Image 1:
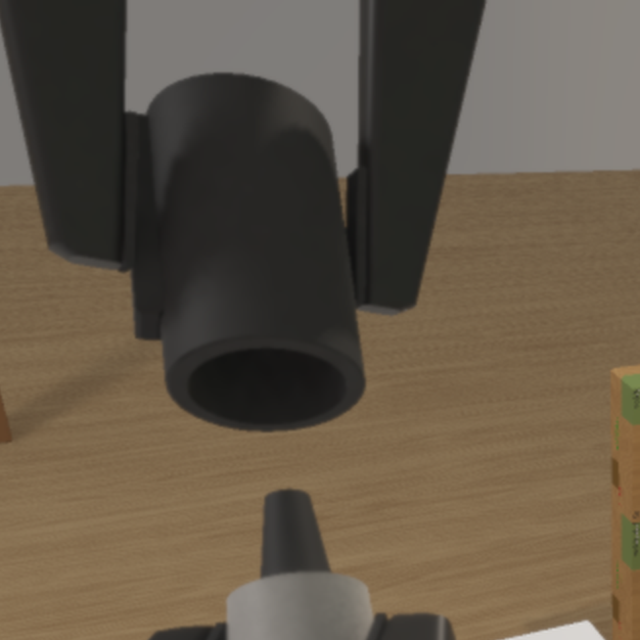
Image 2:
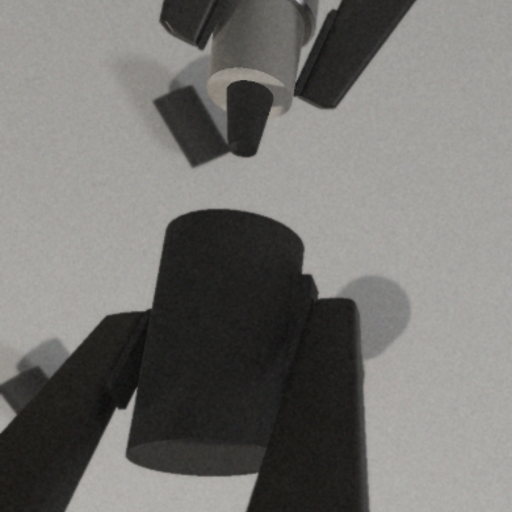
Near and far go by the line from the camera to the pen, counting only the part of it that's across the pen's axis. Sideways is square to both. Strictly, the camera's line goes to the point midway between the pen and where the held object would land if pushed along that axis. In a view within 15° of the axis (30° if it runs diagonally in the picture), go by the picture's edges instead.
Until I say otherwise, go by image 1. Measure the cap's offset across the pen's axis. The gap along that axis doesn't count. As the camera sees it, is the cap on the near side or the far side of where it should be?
the far side
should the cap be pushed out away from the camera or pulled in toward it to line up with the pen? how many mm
pulled in toward the camera, 3.2 mm
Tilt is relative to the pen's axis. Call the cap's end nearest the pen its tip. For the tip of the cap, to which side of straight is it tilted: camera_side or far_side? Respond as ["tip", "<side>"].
["tip", "camera_side"]
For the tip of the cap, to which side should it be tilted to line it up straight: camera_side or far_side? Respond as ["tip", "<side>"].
["tip", "far_side"]
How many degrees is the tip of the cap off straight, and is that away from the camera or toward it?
2°, toward the camera
